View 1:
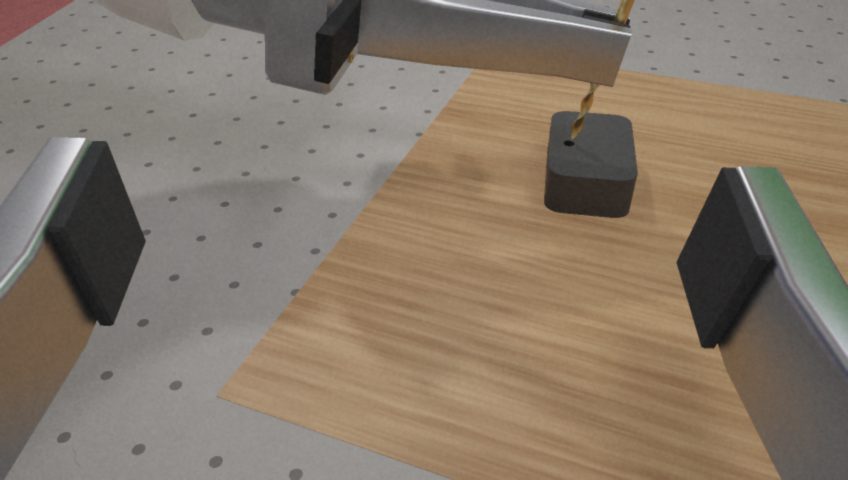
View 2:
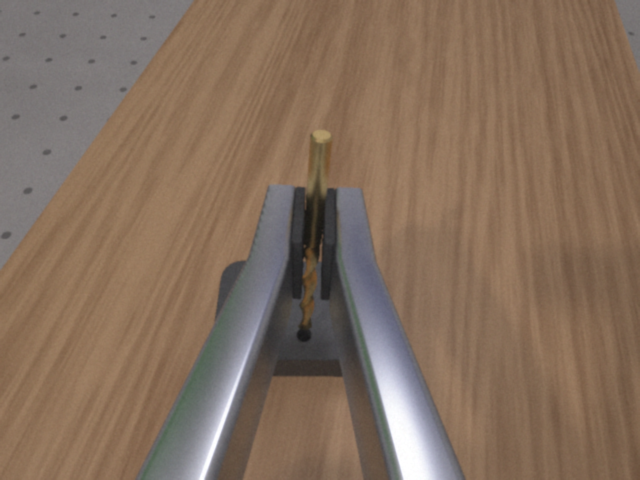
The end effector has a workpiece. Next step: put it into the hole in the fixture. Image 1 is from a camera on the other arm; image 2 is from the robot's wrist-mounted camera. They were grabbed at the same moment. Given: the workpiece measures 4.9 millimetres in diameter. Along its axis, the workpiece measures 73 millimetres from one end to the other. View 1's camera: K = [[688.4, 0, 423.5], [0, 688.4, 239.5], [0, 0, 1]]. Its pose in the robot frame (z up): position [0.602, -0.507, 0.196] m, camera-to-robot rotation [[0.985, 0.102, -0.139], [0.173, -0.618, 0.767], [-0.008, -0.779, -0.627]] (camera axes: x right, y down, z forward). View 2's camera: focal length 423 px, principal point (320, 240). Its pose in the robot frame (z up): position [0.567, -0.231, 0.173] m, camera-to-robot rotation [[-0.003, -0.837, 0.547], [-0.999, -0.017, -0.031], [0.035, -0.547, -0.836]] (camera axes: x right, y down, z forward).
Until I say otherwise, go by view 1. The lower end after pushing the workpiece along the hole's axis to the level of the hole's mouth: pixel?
(572, 143)
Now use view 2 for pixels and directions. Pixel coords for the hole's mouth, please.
(304, 334)
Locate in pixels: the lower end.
(304, 326)
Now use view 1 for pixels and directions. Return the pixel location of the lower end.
(573, 136)
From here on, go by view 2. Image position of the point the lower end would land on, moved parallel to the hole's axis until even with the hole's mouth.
(304, 330)
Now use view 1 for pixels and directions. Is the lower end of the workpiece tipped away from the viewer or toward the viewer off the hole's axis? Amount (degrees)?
away, 1.7 degrees
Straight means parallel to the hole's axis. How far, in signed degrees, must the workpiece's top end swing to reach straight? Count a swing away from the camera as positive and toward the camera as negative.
+1.7°
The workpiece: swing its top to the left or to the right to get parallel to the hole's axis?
left
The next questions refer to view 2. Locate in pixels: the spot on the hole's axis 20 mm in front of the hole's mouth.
(304, 310)
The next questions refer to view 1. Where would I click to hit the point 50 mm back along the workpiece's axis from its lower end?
(614, 33)
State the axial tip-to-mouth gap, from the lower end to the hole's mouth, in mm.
3.8 mm
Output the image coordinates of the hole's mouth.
(569, 143)
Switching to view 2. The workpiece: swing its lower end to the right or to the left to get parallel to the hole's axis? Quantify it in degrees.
right, 2.4 degrees
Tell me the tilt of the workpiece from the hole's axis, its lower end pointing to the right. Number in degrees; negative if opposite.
-2.4
